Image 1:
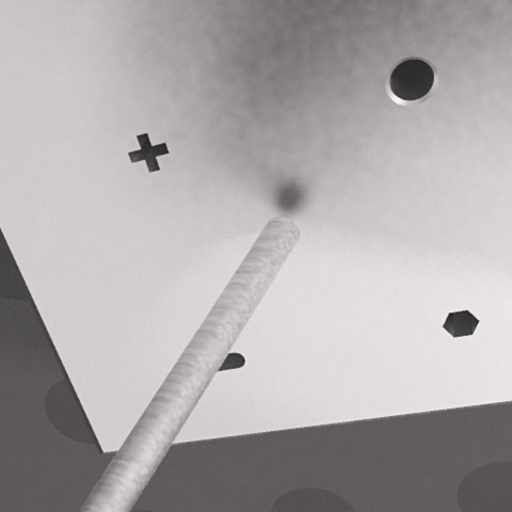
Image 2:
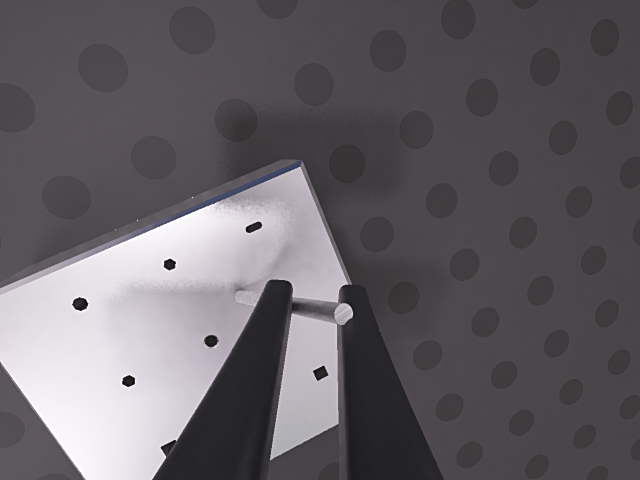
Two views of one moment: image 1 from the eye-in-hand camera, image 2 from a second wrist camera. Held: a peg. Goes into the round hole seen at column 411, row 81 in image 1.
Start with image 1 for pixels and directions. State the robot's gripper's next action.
Tilt the peg's rear end 16 degrees to the right and 15 degrees nearer to the camera, pivoting on its leading end. Move the peg 11 mm to the right and 17 mm nearer to the camera. Then push it straight in.
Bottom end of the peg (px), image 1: [283, 231]
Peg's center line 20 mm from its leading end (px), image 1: [207, 349]
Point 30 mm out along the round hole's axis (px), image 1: [405, 212]
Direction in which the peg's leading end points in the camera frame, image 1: [0.51, -0.72, 0.47]
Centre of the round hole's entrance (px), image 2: [211, 341]
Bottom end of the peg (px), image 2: [240, 296]
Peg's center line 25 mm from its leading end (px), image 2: [266, 301]
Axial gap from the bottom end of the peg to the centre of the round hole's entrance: 4 mm
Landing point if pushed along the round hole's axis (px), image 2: [240, 292]
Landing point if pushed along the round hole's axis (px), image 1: [287, 215]

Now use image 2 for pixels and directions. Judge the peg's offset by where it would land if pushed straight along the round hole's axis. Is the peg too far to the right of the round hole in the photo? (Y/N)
Y

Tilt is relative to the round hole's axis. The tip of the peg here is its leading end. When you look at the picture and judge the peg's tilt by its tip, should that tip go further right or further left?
The tip should go further right.

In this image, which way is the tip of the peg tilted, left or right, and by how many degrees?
Left, 15 degrees
